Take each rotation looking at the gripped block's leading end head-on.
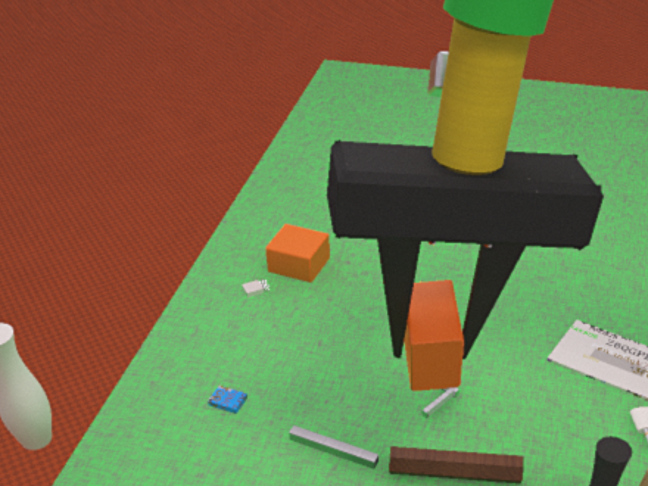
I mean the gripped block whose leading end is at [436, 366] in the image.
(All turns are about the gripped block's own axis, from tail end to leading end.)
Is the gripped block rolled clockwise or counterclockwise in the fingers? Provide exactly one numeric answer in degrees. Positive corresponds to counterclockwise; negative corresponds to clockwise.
+10
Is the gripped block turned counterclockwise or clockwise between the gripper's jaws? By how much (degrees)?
Counterclockwise, 10 degrees
